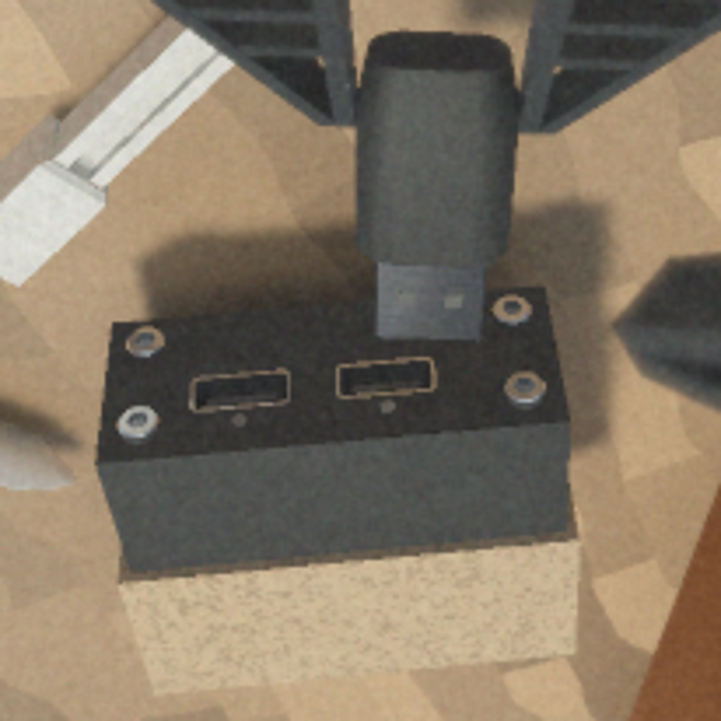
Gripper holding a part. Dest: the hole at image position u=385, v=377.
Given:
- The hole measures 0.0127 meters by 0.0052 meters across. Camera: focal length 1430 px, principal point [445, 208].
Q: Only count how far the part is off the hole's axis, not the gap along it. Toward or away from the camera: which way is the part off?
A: Toward the camera
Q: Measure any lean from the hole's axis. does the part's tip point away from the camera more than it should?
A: no
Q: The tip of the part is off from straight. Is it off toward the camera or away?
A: toward
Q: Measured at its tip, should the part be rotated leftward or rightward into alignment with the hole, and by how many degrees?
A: Rightward, 5°
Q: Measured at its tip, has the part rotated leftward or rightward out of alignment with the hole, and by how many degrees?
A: Leftward, 5°
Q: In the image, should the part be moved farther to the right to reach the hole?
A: No
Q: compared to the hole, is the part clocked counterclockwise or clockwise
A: clockwise
